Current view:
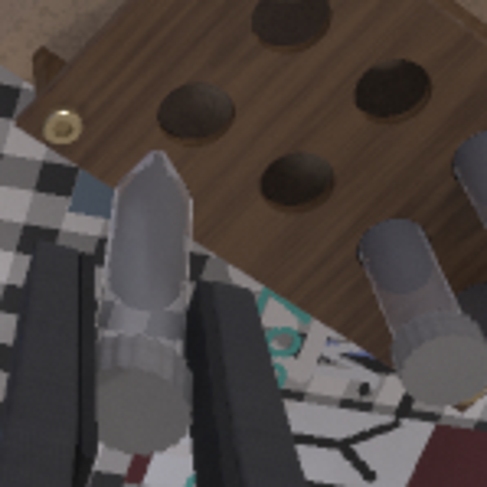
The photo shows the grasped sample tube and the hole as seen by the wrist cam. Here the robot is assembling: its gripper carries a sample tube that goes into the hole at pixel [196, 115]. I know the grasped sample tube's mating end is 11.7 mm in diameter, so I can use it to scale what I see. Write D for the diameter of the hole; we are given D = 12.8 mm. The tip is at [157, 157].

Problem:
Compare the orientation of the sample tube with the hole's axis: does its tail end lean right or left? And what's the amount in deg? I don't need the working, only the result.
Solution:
12 degrees left
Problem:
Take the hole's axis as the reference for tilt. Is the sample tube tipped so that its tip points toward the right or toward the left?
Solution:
Its tip points toward the right.
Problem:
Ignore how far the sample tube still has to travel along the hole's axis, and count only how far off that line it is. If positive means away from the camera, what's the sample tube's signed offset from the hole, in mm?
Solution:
-3.4 mm
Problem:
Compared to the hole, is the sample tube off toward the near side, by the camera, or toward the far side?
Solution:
Toward the near side, 3.4 mm.
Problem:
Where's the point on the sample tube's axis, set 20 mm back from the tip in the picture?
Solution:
[148, 246]
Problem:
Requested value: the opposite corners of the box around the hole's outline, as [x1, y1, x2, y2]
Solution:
[157, 82, 234, 147]
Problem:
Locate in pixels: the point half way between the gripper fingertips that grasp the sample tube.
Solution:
[137, 291]
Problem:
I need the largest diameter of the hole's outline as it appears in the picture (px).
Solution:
78
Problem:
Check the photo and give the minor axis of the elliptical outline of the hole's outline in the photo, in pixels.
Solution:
64
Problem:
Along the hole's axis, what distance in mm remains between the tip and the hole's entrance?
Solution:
12.6 mm
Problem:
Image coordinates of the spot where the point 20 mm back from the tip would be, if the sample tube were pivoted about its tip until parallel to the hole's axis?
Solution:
[177, 246]
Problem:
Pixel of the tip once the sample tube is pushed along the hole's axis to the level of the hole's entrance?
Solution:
[146, 109]
